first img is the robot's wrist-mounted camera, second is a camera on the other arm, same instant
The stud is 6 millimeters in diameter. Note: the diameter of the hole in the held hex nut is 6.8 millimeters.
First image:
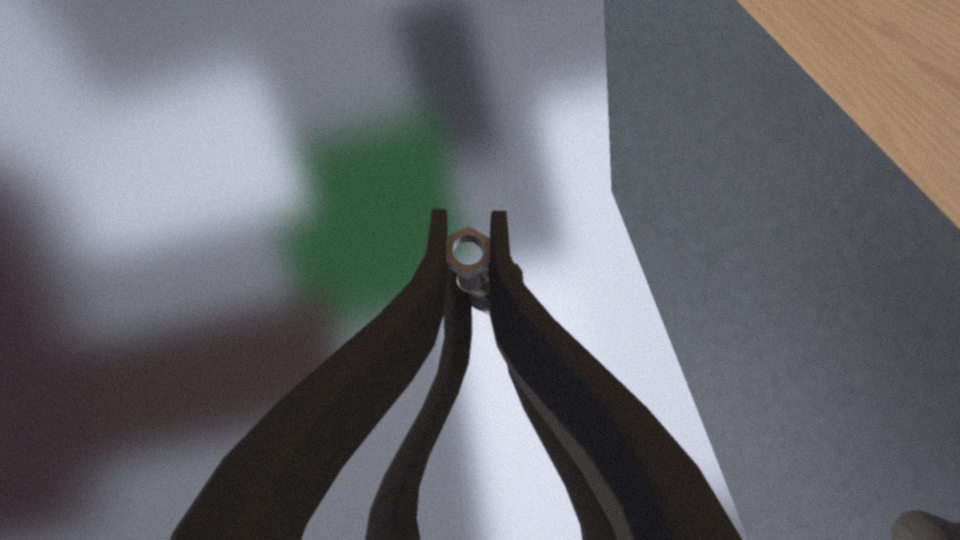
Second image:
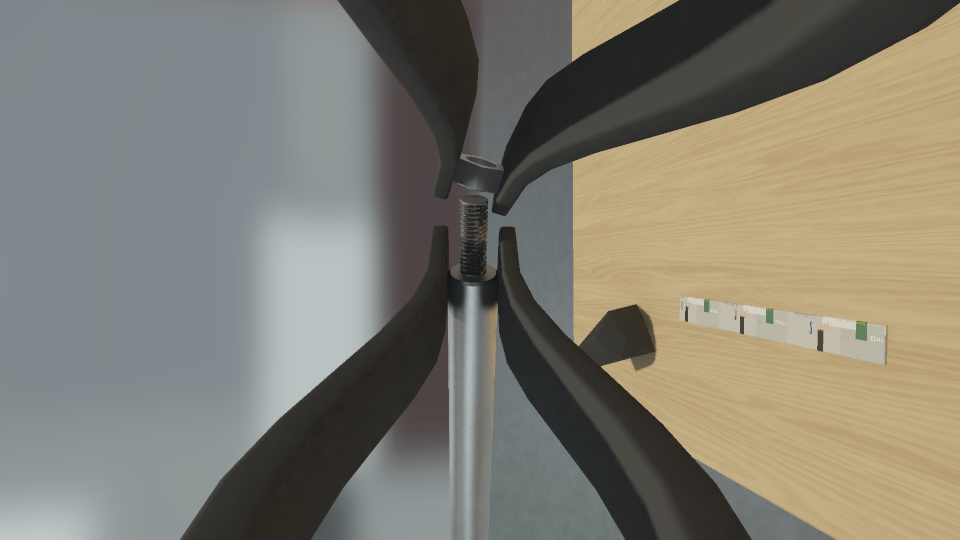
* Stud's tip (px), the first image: (469, 278)
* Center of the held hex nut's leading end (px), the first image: (468, 256)
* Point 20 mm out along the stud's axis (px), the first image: (442, 261)
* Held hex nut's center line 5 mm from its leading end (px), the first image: (468, 249)
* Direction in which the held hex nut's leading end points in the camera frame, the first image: [-0.03, 0.25, 0.97]
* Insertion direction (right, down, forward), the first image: [0.23, 0.19, 0.95]
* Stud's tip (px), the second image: (474, 199)
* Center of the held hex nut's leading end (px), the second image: (474, 184)
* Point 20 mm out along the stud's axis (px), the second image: (475, 97)
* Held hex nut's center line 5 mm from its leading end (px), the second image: (481, 162)
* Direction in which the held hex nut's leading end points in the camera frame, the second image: [-0.28, 0.89, 0.37]
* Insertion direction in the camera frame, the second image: [-0.02, 0.89, 0.45]
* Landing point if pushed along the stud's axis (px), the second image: (474, 191)
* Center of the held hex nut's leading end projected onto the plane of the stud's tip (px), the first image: (469, 257)
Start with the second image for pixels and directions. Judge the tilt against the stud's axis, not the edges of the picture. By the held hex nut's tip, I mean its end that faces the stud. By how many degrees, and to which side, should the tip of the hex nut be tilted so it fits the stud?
15° to the right
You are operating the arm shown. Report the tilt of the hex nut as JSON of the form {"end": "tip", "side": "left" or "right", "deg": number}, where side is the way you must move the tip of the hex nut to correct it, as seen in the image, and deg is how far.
{"end": "tip", "side": "right", "deg": 15}
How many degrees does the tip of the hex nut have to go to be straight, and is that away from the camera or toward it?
4°, away from the camera
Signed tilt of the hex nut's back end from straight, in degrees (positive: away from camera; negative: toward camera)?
+4°
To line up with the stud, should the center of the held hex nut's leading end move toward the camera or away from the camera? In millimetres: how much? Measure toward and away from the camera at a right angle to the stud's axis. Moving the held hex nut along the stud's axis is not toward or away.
Toward, 5.0 mm
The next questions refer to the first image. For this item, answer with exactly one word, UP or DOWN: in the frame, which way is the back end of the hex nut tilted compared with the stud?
UP
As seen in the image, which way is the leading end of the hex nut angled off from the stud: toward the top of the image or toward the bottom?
bottom
